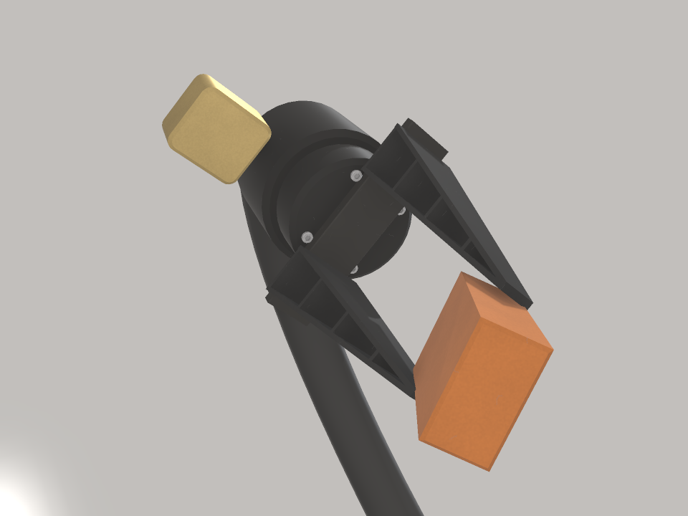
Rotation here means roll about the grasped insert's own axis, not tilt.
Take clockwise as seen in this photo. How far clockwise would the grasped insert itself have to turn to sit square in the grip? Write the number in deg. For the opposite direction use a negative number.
14
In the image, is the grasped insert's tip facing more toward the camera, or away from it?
Toward
